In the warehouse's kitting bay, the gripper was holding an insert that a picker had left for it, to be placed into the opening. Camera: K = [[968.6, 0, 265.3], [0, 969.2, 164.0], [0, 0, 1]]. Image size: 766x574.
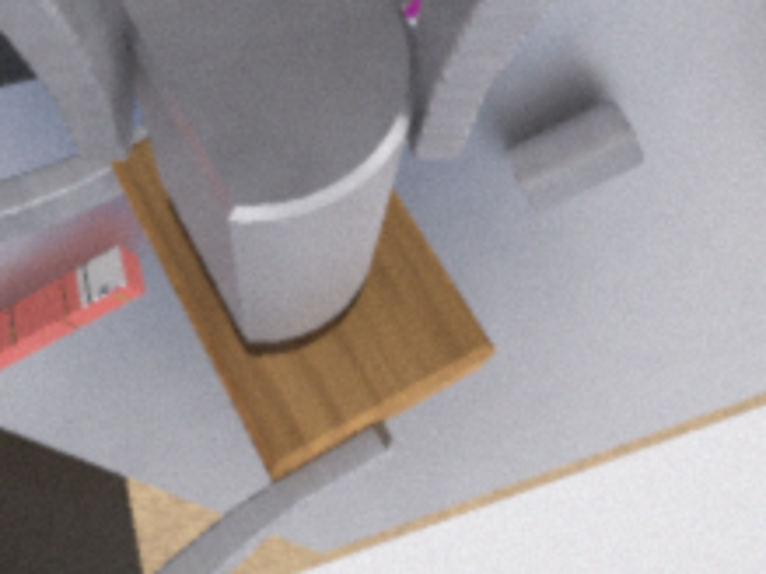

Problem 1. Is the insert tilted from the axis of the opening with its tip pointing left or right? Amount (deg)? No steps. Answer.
0 degrees
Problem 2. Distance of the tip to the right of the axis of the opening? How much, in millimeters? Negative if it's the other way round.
0
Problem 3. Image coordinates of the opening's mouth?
[260, 247]
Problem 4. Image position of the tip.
[260, 231]
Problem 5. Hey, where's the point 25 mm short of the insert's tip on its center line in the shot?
[257, 171]
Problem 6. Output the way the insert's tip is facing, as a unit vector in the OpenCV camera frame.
[0.02, 0.40, 0.92]
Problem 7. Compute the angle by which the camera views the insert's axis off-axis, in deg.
19
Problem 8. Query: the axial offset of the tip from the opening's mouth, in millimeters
8
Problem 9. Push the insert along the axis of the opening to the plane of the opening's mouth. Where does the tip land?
[261, 246]
